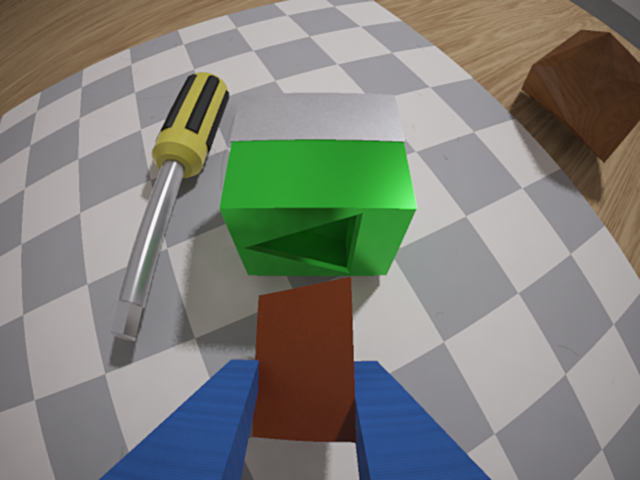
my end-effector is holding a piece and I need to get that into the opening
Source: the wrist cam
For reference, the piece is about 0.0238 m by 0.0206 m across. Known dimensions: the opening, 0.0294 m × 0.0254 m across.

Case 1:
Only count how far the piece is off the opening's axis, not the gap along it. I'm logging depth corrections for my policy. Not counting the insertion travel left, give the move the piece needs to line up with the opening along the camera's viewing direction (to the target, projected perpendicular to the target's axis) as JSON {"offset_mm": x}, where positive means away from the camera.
{"offset_mm": 1.1}

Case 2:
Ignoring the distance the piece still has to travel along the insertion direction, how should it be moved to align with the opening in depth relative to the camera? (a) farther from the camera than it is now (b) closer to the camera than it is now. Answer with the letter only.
a

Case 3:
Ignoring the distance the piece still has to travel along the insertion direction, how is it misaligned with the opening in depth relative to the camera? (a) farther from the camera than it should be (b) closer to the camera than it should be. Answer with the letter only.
b
